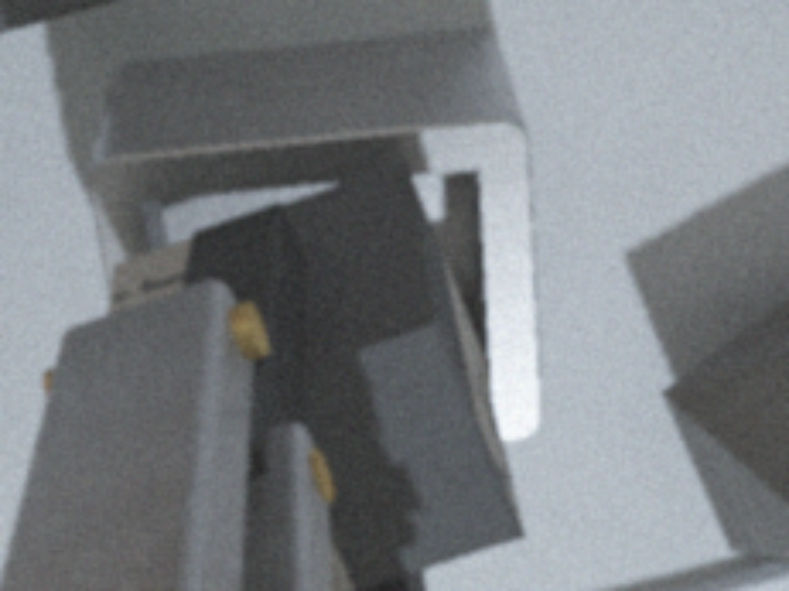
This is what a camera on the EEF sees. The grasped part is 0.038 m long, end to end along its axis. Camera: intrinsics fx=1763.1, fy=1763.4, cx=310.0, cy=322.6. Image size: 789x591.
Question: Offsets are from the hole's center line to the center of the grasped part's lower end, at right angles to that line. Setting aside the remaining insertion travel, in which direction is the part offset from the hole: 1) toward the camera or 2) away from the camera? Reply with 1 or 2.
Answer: 1

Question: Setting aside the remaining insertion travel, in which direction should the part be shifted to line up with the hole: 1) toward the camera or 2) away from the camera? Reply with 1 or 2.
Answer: 2

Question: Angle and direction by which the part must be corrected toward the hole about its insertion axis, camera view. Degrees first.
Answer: 15° clockwise

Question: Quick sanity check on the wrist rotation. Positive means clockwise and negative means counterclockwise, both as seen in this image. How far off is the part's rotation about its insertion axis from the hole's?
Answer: -15°
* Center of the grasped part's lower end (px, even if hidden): [302, 310]
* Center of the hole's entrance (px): [323, 306]
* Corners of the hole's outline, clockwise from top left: [142, 202], [479, 169], [493, 402], [179, 432]
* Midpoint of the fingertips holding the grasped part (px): [310, 383]
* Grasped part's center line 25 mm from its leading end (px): [309, 421]
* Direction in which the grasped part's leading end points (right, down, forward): [-0.04, -0.50, 0.87]
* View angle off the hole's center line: 29°
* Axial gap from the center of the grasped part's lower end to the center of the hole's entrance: 4.4 mm
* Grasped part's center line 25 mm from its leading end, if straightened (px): [305, 421]
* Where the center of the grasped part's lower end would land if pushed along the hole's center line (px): [302, 293]
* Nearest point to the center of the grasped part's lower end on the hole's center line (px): [324, 323]
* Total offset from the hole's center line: 3.2 mm
